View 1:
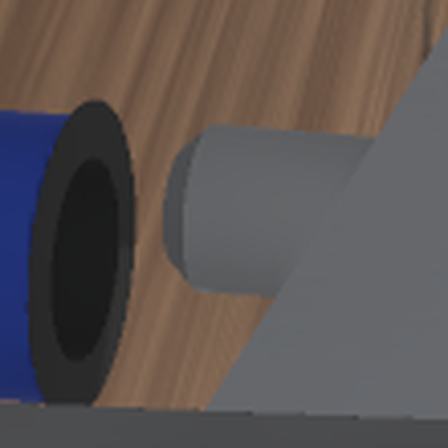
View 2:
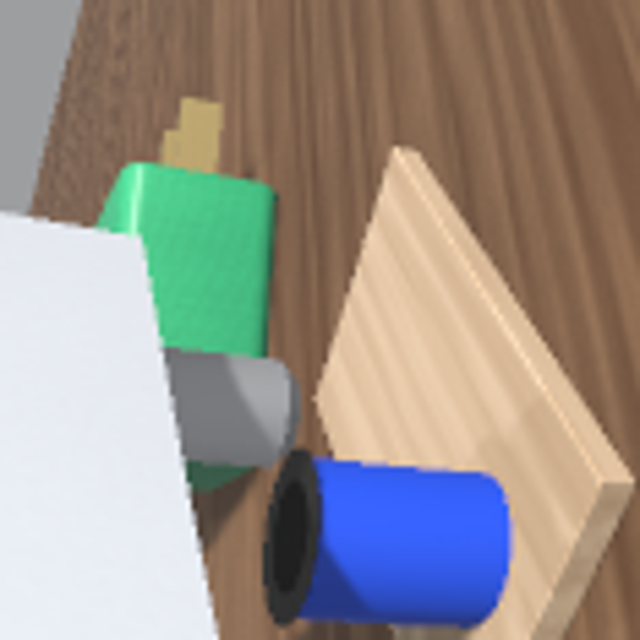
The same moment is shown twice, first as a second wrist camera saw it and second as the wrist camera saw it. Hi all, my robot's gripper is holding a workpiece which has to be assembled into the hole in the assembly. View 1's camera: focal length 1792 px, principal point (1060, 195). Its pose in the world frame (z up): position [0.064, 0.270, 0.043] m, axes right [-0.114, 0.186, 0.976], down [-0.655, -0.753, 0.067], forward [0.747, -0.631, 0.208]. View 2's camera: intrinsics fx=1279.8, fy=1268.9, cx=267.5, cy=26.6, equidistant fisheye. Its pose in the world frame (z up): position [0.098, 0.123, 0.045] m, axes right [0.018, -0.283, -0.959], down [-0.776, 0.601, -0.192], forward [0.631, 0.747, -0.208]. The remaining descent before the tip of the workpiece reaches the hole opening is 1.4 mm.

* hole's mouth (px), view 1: (85, 259)
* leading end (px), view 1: (181, 205)
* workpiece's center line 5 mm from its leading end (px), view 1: (291, 214)
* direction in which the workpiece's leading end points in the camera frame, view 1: [-0.98, -0.08, -0.19]
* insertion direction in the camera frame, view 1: [-0.98, -0.07, -0.21]
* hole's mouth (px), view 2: (290, 536)
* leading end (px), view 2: (289, 415)
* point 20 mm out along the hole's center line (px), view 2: (18, 504)
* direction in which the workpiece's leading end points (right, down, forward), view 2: [0.96, 0.17, 0.22]
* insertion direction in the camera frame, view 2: [0.96, 0.19, 0.21]
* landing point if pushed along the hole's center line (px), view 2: (307, 417)
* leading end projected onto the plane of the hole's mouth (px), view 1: (149, 203)
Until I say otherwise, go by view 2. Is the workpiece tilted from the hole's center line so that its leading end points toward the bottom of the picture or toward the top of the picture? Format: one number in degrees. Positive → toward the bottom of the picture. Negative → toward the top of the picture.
-1
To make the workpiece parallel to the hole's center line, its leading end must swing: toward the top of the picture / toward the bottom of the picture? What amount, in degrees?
1° down
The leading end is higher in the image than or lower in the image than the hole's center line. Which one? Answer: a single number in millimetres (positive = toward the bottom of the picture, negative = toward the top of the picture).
-9
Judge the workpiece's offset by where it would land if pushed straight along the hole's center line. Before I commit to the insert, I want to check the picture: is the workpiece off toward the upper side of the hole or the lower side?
It's off toward the upper side in the picture.
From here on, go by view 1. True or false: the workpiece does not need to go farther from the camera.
True
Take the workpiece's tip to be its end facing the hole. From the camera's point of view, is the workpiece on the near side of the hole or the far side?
The far side.
